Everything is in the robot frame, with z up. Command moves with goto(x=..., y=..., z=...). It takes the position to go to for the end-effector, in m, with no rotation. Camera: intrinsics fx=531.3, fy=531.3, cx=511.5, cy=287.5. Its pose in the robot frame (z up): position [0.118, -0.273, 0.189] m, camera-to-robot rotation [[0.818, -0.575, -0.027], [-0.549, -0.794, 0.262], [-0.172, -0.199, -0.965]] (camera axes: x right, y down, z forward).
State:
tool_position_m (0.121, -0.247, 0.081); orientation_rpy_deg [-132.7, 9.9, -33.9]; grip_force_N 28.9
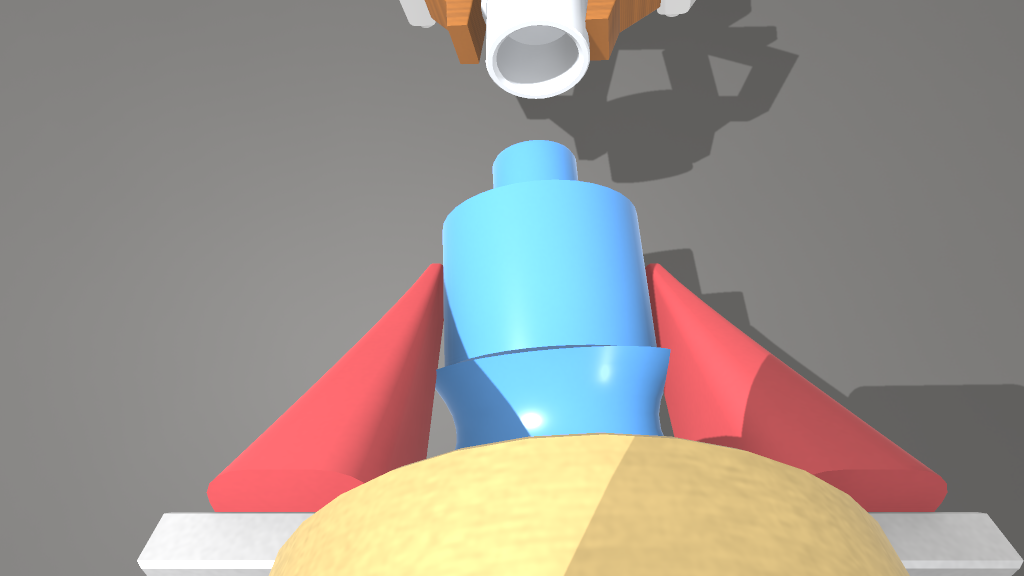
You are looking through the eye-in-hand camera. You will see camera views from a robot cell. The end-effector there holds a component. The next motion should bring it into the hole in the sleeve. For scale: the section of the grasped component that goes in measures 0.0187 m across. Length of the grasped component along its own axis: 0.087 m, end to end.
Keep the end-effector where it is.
goto(x=0.121, y=-0.247, z=0.081)
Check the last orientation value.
[-132.7, 9.9, -33.9]
